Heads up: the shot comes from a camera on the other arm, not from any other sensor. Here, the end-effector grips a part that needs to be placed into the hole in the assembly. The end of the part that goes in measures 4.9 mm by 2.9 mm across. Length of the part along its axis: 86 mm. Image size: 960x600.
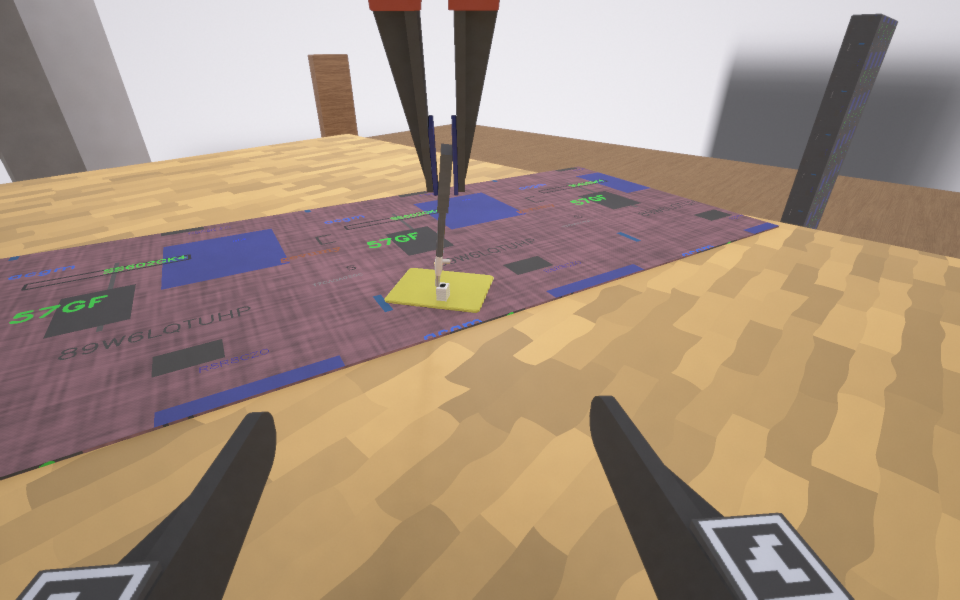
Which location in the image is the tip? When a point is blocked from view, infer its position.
(437, 284)

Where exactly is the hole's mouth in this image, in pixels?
(442, 285)

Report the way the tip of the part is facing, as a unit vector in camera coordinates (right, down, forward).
[-0.12, 0.72, 0.69]

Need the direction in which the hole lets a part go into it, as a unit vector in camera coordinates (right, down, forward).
[0.00, 0.87, 0.49]

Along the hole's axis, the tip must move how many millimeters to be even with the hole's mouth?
3 mm

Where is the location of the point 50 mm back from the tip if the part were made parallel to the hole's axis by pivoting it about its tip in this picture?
(432, 203)

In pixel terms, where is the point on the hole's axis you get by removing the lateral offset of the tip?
(442, 280)

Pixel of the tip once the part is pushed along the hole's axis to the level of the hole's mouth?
(437, 289)

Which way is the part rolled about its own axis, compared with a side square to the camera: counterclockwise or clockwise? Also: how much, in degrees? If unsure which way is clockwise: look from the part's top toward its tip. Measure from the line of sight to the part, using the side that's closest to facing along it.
Can't tell exactly from this view: somewhere between 20° clockwise and 38° counterclockwise. A closer look or another angle would help.

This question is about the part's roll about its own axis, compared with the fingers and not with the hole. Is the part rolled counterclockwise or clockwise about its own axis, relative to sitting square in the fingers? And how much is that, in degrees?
Unclear from this view: probably between 39° clockwise and 18° counterclockwise. I'd look again from closer, or from another side.

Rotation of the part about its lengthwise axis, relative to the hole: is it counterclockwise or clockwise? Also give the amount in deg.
Can't tell exactly from this view: somewhere between 9° clockwise and 48° counterclockwise. I'd look again from closer, or from another side.

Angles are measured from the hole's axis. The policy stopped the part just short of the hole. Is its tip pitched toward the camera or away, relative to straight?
Its tip is pitched away from the camera.

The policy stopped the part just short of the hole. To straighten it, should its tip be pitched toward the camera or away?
Its tip should be pitched toward the camera.

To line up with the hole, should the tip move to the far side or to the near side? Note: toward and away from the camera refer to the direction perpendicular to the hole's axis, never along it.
far side

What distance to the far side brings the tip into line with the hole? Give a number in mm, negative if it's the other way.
5
